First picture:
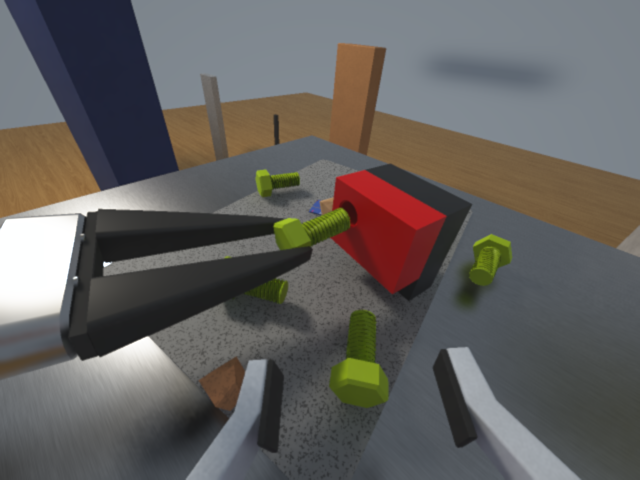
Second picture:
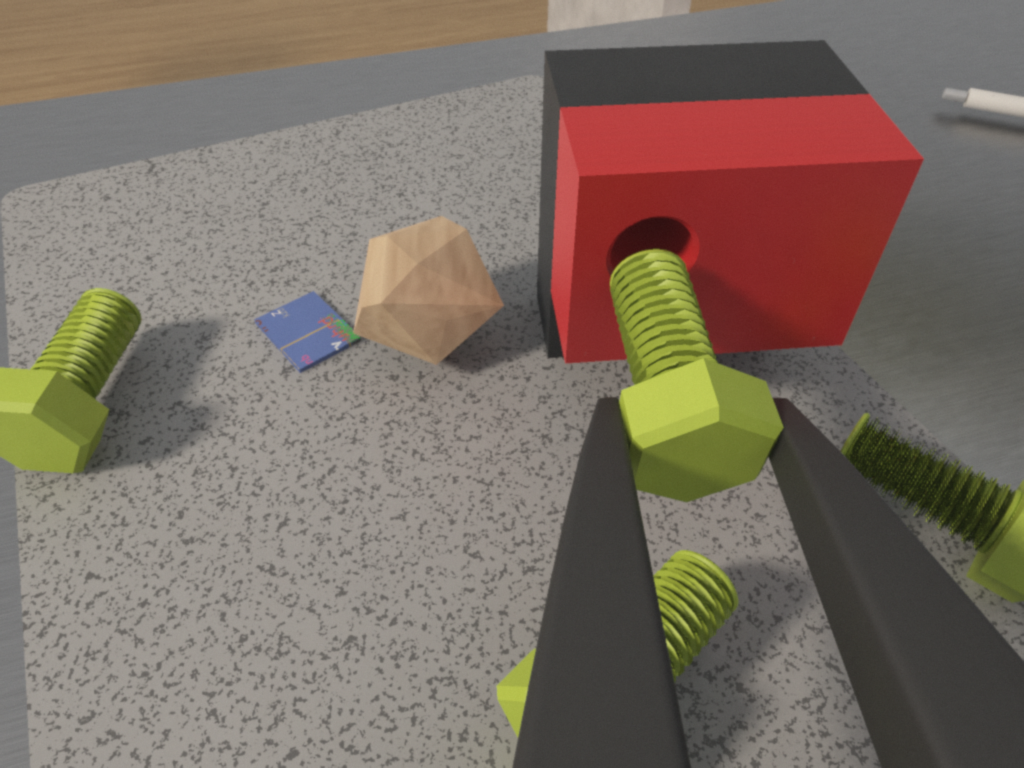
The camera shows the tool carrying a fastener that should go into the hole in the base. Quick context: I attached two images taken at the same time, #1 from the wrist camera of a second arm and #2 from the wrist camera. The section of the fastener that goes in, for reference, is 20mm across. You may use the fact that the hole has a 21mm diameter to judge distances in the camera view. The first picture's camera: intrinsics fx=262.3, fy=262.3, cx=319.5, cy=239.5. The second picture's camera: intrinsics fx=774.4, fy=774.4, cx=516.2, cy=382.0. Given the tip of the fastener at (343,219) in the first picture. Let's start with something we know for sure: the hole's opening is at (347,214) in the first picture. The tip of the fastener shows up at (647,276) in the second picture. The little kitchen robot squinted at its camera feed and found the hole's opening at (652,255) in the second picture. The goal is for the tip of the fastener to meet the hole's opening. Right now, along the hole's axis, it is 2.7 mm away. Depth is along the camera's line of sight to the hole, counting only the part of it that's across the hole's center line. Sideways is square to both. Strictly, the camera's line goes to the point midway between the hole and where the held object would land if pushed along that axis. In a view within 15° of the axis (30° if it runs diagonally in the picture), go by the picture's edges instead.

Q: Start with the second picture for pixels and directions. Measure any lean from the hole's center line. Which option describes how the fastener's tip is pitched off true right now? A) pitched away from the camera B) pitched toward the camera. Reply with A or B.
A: B
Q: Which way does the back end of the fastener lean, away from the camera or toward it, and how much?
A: Away from the camera, 4 degrees.
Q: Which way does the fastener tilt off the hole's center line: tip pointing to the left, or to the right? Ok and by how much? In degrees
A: 2° right
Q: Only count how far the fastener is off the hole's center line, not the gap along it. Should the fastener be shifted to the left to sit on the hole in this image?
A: No
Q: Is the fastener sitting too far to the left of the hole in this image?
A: Yes
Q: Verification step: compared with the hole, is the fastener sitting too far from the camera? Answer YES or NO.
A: YES
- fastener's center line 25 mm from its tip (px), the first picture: (318,229)
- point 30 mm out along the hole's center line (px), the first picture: (317,224)
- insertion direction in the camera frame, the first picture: [0.82, -0.31, 0.48]
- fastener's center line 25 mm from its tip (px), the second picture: (668,351)
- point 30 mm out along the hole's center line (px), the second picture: (681,337)
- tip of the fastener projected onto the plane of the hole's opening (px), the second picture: (645,270)
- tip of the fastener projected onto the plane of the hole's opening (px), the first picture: (346,218)
